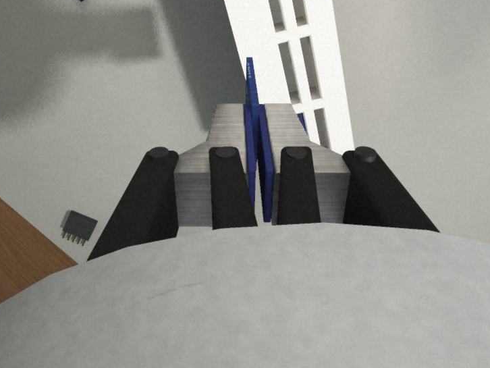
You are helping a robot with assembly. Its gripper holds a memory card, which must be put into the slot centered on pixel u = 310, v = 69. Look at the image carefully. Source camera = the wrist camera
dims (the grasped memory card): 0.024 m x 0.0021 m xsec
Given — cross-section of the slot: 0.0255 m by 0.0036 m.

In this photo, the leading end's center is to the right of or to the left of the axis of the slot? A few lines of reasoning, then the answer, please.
Leading end at (248, 87), slot at (310, 69)
Gap along the axis ≈ 10.0 mm
Pushed straight in, it lands at (248, 77)
Its miss has a component of 62.7 px to the left
Scale that way ≈ 2.7 px/mm
Offset = 62.7 / 2.7 = 23.2 mm
Answer: left
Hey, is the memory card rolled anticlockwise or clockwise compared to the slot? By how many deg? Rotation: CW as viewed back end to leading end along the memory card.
15° clockwise
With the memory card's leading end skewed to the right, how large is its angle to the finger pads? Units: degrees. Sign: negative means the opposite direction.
-1
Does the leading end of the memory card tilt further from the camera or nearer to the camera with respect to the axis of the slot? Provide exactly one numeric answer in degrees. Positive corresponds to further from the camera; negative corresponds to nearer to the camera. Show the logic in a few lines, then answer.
Leading end at (248, 87)
30 mm back along its center line: (253, 135)
If it were straight, that would be at (250, 127)
The difference has a component of 8.7 px further from the camera
At about 2.98 px/mm, that's 8.7 / 2.98 = 2.9 mm
Its back end leans asin(2.9 / 30) = 6° that way, so its leading end points nearer to the camera
Answer: -6
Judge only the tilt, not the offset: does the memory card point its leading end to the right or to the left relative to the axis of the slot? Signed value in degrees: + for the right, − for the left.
0
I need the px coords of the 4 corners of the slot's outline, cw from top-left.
(299, 38), (309, 36), (321, 98), (311, 101)
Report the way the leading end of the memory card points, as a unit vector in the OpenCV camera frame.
[0.02, -0.55, 0.83]
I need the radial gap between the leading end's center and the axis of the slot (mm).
23.5
